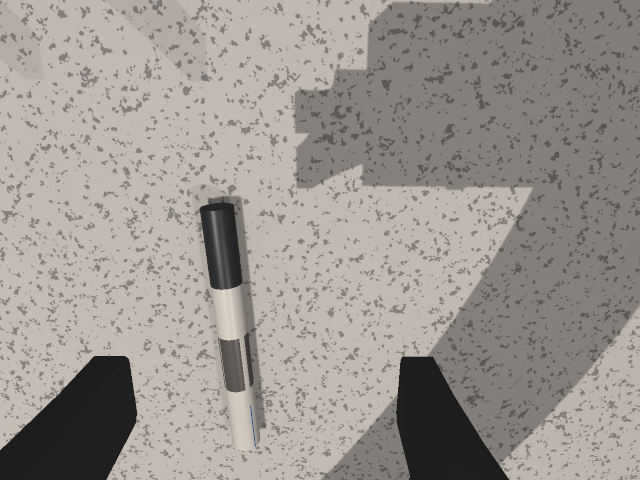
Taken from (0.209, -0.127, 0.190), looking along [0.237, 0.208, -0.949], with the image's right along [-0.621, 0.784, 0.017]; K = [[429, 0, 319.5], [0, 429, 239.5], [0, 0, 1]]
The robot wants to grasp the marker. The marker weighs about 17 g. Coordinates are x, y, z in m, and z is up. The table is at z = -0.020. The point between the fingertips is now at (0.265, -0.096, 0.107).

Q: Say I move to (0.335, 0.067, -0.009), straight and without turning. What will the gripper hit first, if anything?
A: Nothing
